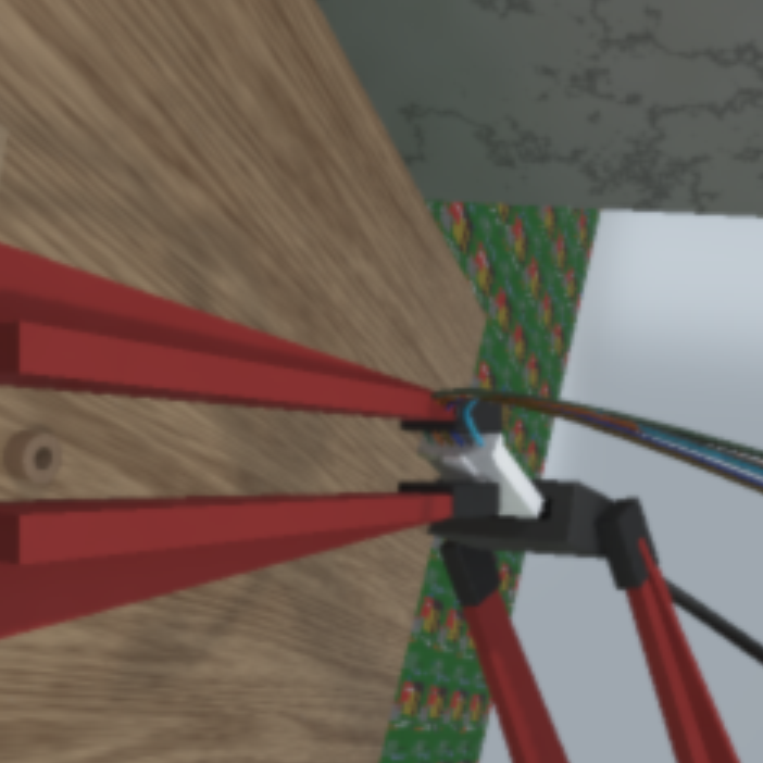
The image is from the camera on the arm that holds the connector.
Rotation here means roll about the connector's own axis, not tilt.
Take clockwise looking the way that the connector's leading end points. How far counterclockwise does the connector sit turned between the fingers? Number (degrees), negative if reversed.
0
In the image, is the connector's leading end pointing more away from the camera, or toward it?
Away
